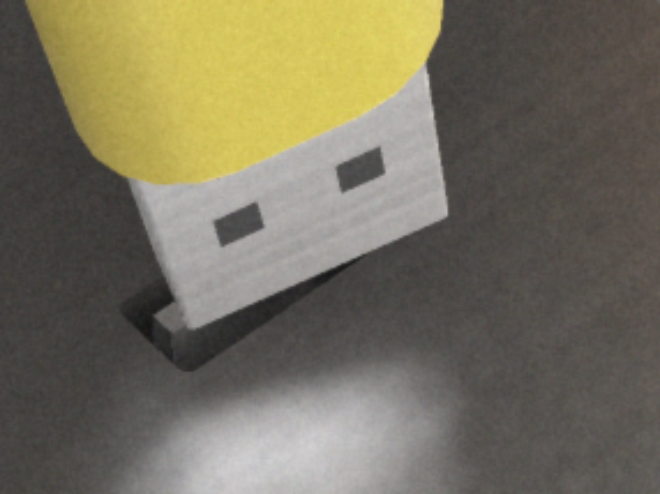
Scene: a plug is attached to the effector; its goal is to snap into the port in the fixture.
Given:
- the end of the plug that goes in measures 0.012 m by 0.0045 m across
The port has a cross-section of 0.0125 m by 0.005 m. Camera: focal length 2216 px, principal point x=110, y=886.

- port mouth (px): x=257, y=270
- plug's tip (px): x=300, y=237
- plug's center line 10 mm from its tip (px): x=262, y=87
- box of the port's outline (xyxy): [114, 168, 398, 376]
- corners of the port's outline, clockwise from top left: x=114, y=307, x=325, y=168, x=398, y=233, x=186, y=376
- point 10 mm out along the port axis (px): x=264, y=104
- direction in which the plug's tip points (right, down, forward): [0.23, 0.31, 0.92]
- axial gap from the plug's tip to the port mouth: 4.4 mm
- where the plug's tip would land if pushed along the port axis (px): x=296, y=305
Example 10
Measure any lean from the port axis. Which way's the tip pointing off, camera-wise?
Away from the camera.
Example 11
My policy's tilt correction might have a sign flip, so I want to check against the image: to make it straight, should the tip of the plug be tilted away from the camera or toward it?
The tip should be tilted toward the camera.
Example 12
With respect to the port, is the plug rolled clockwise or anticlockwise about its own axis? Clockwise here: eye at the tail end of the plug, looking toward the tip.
clockwise
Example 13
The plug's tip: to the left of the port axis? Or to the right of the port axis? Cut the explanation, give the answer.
right
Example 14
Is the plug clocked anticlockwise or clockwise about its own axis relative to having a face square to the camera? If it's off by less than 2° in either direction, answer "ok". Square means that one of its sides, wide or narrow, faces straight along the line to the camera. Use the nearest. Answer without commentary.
anticlockwise
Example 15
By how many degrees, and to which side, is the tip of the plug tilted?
11° to the right
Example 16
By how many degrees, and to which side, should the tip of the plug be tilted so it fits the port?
11° to the left
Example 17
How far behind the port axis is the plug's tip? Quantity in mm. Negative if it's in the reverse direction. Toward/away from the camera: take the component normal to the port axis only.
-1.9
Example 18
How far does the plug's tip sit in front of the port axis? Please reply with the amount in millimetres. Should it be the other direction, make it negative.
1.9
